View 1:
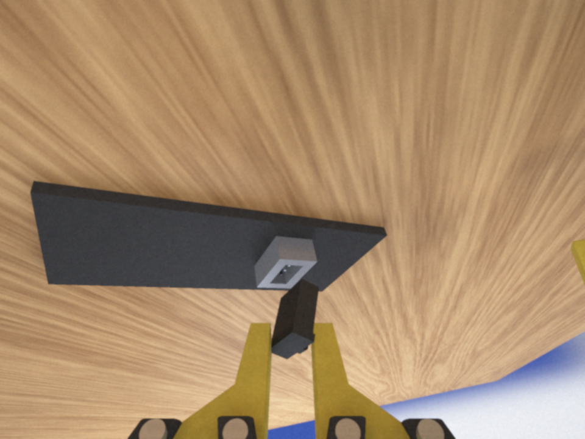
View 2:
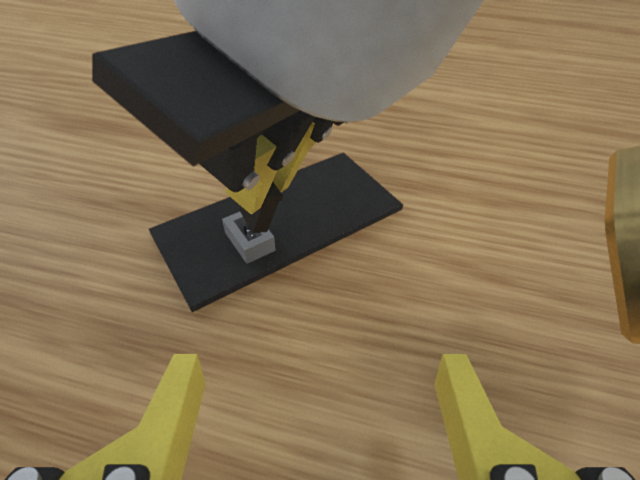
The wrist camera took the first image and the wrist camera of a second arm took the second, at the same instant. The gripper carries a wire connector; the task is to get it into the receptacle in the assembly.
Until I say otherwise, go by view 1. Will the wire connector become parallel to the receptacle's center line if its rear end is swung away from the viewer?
yes
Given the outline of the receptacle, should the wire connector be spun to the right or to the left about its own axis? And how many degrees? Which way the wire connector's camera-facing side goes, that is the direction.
left, 4°
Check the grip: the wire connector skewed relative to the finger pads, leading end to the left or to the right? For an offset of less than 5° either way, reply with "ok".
right
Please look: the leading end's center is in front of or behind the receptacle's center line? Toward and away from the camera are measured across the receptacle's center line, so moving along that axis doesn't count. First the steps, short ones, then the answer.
View 1: leading end at (299,291), receptacle at (285,274)
View 2: leading end at (252,221), receptacle at (247,227)
Let g be the gap along the axis, d the offset away from view 1's camera, and s the offset to the right in view 1
s ≈ 3.0 mm
In view 1 it looks 5.3 mm out along the axis: 0.91 g + 0.42 d - 0.01 s = 5.3
In view 2 it looks 2.1 mm across the axis (right is positive): -0.76 d - 0.65 s = 2.1
Solving: g = 8.3 mm, d = -5.3 mm
=> in front
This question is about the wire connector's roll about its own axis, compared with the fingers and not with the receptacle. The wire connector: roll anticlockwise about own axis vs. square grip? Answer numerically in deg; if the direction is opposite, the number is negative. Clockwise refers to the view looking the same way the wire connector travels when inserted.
-29
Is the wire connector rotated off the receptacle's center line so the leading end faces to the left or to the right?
right
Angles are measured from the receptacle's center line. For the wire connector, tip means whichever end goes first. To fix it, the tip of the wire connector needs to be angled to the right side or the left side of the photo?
It needs to be angled to the left side.
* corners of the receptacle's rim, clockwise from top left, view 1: (285,264), (303,265), (286,284), (269,283)
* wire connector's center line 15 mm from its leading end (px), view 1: (290,342)
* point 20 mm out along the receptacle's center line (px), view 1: (297,341)
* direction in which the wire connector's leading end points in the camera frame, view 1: [0.16, -0.70, 0.70]
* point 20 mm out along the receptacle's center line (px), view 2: (240,185)
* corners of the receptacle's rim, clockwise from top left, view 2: (233,220), (247,214), (262,235), (248,241)
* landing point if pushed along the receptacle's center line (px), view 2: (255,237)
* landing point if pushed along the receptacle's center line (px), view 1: (294,265)
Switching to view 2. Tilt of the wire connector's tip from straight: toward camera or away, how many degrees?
Toward, 5°
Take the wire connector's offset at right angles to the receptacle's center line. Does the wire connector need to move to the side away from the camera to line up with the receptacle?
Yes
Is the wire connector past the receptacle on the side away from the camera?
No
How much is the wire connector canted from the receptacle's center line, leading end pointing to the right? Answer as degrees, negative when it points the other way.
-22
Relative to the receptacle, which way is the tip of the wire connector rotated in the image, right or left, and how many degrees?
Left, 22 degrees
